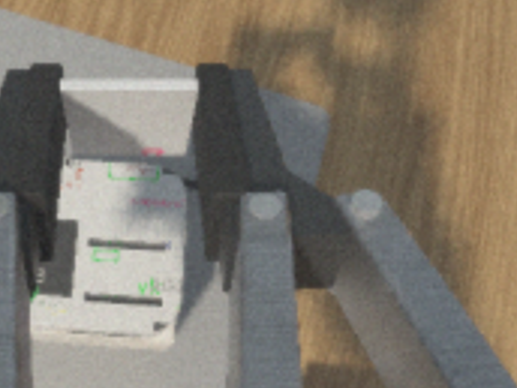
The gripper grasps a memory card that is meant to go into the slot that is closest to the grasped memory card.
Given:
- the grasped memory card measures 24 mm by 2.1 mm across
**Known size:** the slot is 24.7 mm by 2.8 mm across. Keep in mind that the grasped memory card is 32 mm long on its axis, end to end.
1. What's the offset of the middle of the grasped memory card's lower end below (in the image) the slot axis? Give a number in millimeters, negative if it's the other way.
-4.6

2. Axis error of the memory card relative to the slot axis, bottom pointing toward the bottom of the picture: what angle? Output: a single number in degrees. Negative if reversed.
2

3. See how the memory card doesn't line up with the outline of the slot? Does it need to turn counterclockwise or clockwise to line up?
clockwise

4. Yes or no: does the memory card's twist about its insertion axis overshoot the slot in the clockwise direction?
No

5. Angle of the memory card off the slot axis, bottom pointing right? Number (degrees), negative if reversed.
0

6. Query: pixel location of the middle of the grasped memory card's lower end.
(129, 150)

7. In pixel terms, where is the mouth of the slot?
(127, 244)

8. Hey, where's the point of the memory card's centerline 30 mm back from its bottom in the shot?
(129, 89)

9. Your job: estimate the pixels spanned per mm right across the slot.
3.1

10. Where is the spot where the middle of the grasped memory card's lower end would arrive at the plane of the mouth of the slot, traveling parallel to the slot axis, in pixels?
(128, 230)
